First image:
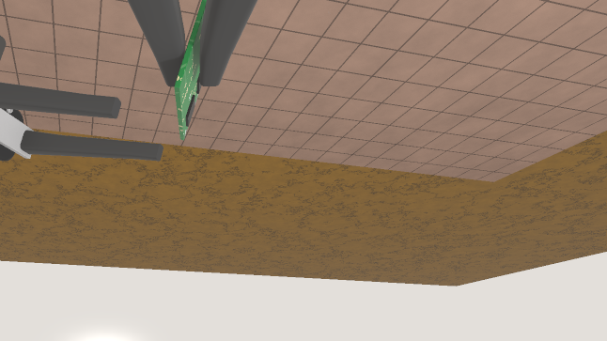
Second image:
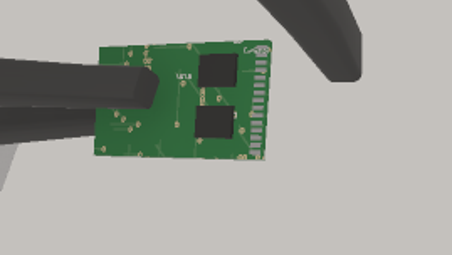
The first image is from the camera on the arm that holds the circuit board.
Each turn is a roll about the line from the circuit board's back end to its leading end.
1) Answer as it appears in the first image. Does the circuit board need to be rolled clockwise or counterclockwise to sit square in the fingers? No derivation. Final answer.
counterclockwise
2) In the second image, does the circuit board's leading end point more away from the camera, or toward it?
toward
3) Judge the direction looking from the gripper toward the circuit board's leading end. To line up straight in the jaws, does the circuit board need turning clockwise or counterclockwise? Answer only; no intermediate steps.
counterclockwise
